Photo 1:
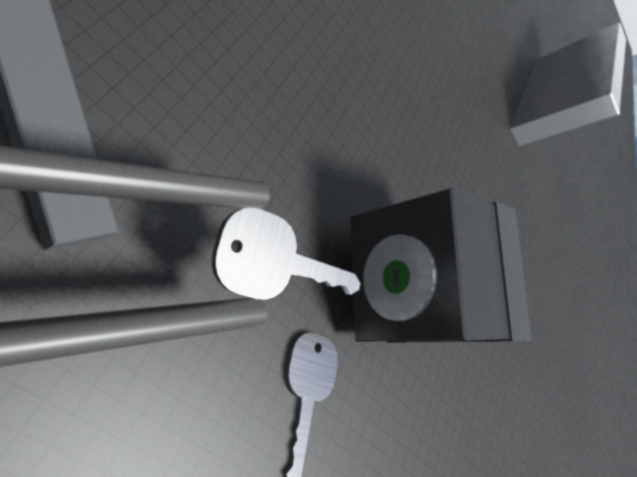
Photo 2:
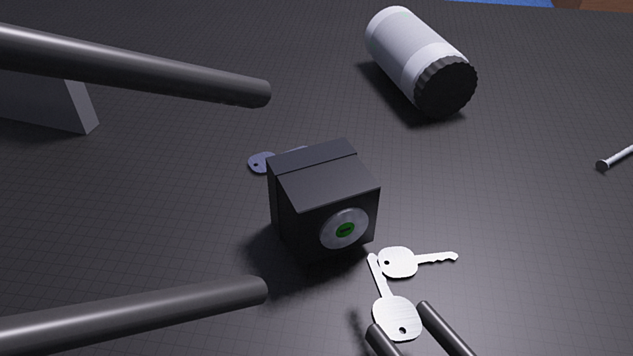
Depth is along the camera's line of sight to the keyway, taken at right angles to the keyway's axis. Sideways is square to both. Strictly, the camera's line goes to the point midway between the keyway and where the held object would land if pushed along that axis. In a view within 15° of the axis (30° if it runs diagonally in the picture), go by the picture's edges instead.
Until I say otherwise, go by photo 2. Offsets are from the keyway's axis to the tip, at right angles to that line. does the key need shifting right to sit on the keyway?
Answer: no

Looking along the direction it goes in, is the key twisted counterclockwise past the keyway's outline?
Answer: No.

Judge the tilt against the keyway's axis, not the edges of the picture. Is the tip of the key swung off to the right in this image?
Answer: Yes.

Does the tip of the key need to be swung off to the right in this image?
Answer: No.

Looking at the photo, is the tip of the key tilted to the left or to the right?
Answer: To the right.
